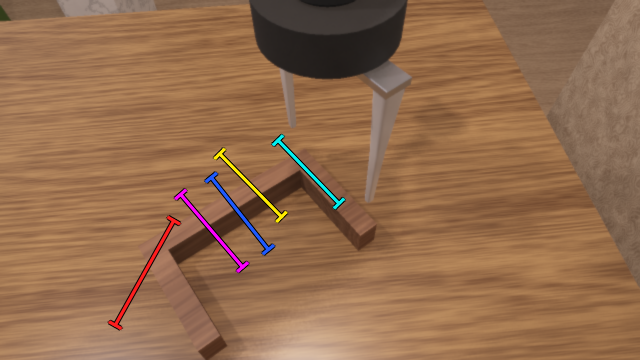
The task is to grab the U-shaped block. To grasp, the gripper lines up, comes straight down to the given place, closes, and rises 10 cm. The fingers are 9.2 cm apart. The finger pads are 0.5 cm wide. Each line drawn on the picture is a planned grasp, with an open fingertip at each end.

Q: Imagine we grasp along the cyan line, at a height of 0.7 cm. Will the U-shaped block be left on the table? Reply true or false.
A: true
